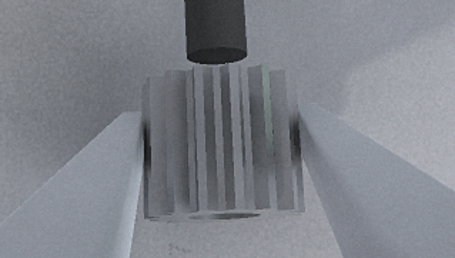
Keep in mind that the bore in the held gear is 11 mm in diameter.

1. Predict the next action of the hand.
It's lined up and straight, so push it straight on.
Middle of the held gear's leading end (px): (218, 83)
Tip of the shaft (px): (217, 56)
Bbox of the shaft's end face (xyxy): [186, 47, 247, 64]
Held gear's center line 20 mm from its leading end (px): (224, 211)
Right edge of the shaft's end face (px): (247, 54)
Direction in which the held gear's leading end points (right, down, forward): [-0.04, -0.96, 0.28]
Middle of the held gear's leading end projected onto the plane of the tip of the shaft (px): (217, 55)
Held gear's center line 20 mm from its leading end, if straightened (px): (225, 211)
